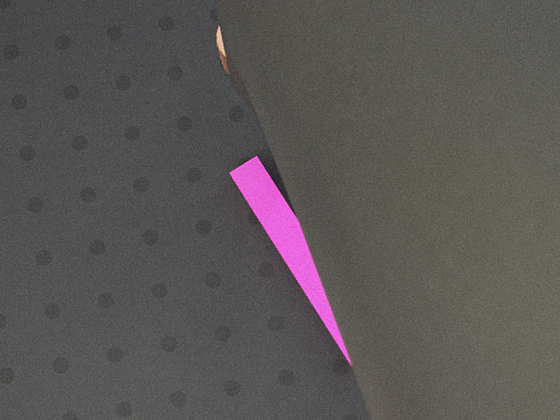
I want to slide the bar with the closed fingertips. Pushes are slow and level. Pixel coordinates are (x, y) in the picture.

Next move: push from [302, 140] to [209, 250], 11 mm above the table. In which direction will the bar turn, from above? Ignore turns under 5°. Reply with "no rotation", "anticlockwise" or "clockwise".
anticlockwise
